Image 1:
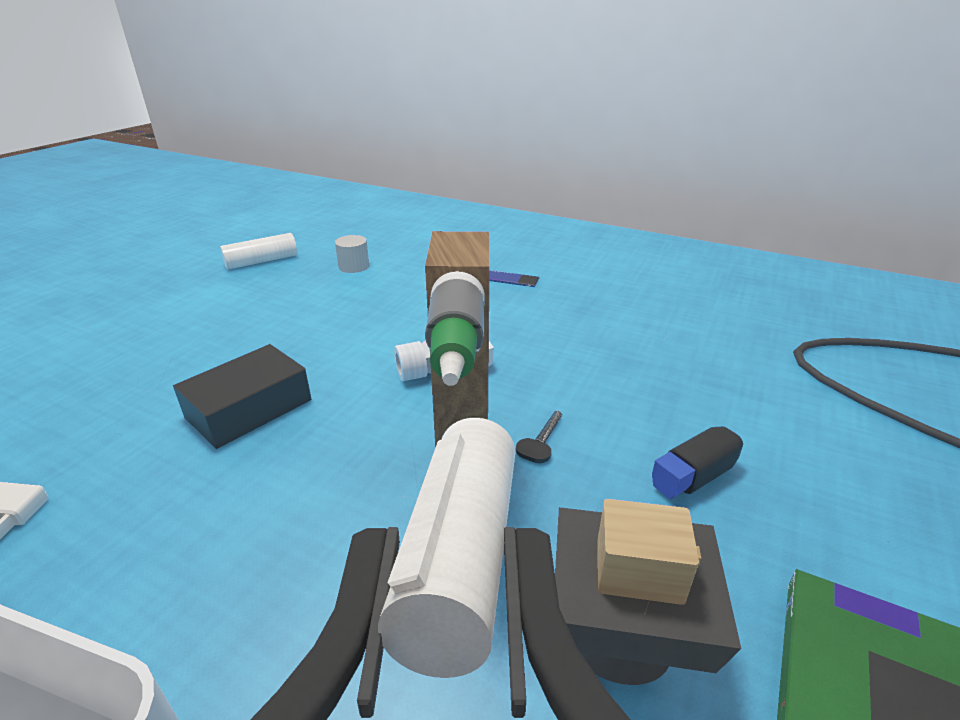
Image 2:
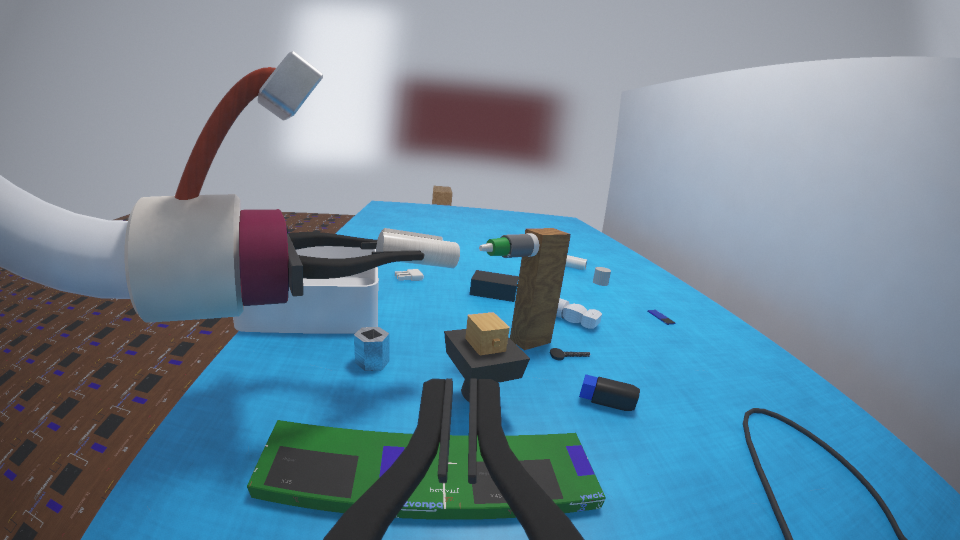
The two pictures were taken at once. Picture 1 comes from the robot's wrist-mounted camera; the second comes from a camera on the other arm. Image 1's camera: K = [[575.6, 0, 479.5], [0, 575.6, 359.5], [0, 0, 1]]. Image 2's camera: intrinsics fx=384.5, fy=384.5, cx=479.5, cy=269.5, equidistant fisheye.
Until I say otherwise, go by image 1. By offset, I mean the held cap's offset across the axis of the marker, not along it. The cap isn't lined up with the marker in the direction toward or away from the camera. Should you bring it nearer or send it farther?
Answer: Nearer
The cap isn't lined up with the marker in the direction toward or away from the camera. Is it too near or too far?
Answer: Too far
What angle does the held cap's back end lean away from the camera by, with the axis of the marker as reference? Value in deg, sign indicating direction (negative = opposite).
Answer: -9.1
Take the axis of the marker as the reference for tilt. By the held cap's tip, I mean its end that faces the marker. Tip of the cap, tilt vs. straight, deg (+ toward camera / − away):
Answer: -9.1°
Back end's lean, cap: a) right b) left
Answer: b
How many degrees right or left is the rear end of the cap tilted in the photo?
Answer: 7.1° left.
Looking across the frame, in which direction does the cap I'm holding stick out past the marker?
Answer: To the right.
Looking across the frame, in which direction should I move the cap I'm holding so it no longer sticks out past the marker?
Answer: To the left.
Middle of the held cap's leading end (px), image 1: x=477, y=450
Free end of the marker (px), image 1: x=450, y=379
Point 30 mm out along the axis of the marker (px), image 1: x=444, y=450
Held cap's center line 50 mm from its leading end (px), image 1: x=440, y=609
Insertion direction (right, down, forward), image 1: [0.01, -0.55, 0.83]
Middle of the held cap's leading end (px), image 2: x=454, y=255
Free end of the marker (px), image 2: x=480, y=248
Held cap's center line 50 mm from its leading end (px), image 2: x=387, y=246
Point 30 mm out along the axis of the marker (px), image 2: x=446, y=250
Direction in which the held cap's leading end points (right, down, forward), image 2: [0.86, 0.11, 0.50]
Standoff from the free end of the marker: 28.1 mm
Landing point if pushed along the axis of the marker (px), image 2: x=486, y=253
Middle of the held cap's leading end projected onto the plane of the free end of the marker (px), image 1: x=478, y=384
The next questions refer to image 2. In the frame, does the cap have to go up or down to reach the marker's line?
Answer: It has to go up in the frame.
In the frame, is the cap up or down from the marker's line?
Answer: It's down from the line in the frame.
